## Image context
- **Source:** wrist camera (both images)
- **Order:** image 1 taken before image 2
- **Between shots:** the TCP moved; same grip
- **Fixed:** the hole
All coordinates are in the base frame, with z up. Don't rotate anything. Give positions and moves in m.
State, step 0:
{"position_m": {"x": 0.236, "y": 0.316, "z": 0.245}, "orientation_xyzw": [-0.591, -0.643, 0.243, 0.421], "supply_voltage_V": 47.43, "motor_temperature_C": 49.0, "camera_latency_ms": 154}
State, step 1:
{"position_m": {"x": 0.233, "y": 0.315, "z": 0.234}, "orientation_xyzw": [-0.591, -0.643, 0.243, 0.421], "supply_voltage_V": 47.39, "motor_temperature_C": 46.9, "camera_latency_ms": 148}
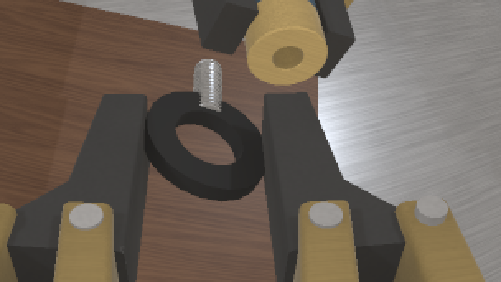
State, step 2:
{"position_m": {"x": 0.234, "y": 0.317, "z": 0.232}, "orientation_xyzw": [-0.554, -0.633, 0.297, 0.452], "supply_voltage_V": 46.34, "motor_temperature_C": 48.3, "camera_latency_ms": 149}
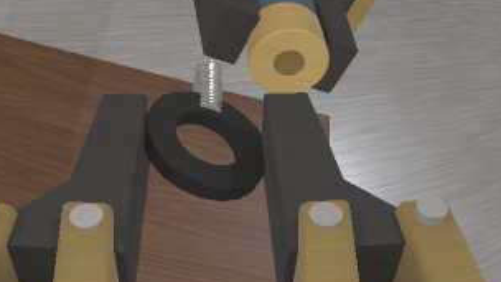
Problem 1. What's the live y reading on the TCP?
0.317 m
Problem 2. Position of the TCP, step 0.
{"x": 0.236, "y": 0.316, "z": 0.245}
